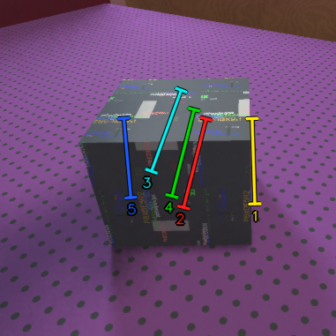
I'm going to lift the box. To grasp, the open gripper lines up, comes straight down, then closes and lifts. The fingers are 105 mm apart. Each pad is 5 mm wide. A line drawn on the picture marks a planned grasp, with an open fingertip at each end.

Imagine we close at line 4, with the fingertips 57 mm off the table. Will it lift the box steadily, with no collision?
Yes.
